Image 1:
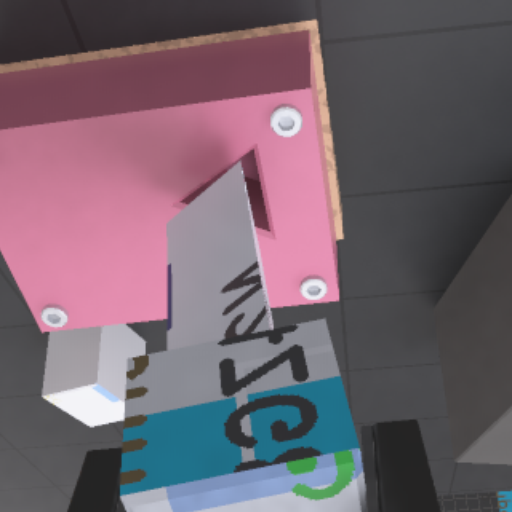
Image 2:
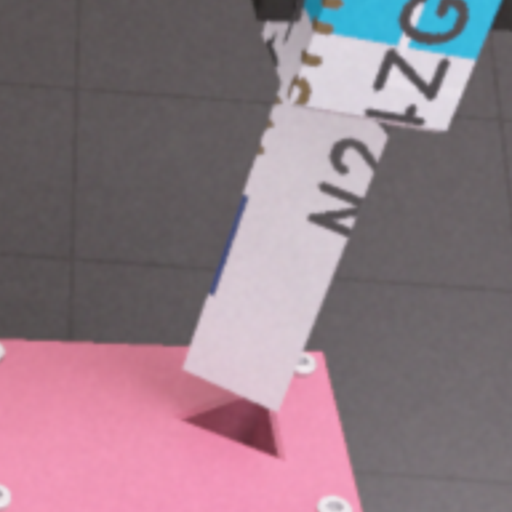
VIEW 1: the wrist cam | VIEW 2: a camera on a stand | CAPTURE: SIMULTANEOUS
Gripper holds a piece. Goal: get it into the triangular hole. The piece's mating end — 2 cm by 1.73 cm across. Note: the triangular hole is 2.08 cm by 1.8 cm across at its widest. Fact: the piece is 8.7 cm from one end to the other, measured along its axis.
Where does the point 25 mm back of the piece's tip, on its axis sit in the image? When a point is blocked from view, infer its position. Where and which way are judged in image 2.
[282, 265]

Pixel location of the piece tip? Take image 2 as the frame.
[240, 378]

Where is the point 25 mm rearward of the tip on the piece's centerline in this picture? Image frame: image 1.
[230, 277]

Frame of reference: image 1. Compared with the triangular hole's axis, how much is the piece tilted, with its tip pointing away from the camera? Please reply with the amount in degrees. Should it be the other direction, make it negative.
8

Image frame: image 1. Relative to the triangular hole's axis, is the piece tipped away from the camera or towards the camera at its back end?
towards

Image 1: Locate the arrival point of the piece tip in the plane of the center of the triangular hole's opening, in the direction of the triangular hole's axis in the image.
[225, 189]

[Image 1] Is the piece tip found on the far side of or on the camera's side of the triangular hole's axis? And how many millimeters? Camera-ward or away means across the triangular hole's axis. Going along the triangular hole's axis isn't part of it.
1.8 mm to the camera's side

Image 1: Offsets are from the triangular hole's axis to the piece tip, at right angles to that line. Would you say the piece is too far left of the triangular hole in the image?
Yes

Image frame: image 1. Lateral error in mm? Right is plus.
-2.1 mm

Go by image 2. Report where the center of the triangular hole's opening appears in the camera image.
[242, 418]

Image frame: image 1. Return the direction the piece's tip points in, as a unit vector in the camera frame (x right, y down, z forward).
[-0.13, -0.64, 0.76]

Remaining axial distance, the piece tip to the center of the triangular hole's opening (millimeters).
8.2 mm

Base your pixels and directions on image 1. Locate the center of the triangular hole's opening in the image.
[234, 197]

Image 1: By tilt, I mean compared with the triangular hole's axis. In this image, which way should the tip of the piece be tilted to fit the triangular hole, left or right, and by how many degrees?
Right, 6 degrees

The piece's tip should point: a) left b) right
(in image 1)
b

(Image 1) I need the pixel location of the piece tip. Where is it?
[222, 211]

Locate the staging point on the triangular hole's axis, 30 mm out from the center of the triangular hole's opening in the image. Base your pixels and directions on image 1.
[225, 289]

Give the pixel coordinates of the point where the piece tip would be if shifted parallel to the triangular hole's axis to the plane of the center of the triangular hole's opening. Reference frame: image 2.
[232, 410]

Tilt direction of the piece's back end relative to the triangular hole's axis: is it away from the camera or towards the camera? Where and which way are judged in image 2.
away

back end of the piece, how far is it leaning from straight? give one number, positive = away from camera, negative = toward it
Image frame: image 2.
+7°

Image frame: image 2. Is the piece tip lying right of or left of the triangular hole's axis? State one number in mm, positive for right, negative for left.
-2.1

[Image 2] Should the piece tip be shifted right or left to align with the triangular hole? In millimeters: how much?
2.1 mm right

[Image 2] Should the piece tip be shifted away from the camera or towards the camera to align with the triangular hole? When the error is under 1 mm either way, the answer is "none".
towards

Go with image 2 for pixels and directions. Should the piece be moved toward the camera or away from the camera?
toward the camera
